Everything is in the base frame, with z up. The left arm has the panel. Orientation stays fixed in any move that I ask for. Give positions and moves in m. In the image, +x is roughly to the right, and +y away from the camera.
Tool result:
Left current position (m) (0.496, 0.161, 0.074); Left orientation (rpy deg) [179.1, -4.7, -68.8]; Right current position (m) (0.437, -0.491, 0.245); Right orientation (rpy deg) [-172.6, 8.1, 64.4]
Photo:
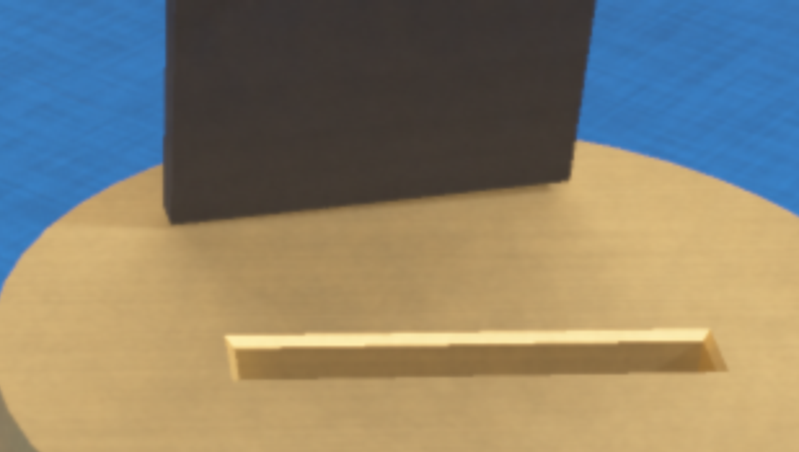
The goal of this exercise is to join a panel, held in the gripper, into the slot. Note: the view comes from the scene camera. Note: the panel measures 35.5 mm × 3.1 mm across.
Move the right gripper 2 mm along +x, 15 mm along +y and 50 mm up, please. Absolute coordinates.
(0.439, -0.476, 0.295)
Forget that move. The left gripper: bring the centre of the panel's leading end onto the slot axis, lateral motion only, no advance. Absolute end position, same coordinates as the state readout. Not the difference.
(0.506, 0.137, 0.074)
